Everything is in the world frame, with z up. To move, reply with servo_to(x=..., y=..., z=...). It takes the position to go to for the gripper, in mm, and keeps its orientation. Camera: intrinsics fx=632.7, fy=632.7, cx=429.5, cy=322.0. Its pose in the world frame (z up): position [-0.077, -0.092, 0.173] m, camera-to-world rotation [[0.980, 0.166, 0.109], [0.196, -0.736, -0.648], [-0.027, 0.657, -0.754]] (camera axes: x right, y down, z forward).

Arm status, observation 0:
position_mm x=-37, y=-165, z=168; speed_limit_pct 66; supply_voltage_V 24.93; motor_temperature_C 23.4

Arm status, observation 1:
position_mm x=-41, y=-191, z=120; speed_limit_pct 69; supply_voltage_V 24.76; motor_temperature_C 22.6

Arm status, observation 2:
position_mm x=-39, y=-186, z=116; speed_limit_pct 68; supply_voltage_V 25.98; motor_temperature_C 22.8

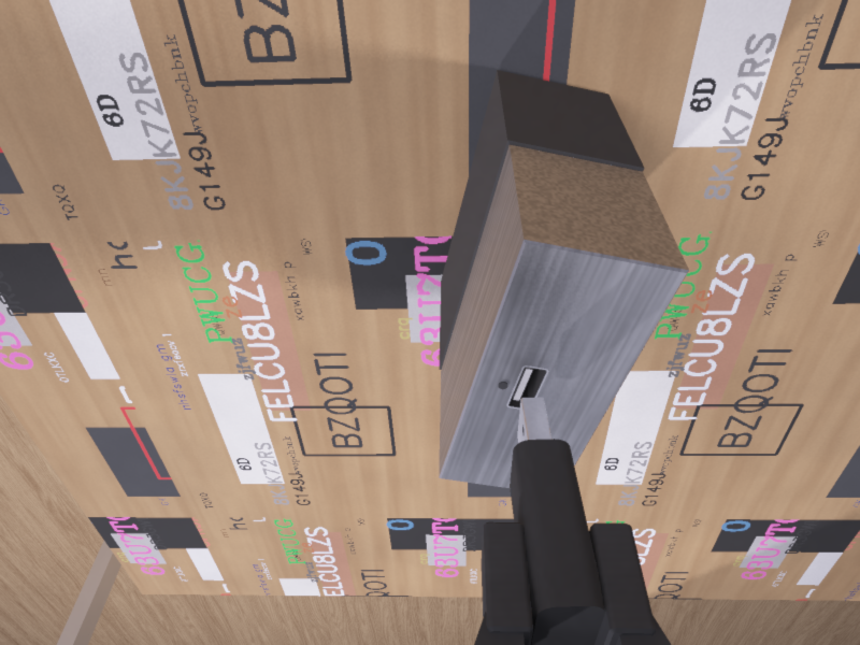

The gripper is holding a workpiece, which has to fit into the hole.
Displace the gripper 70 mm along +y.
servo_to(x=-39, y=-116, z=116)
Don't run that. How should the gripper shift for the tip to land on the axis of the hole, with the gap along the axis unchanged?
servo_to(x=-40, y=-185, z=116)
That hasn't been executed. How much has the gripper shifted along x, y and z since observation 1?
x=2, y=5, z=-4
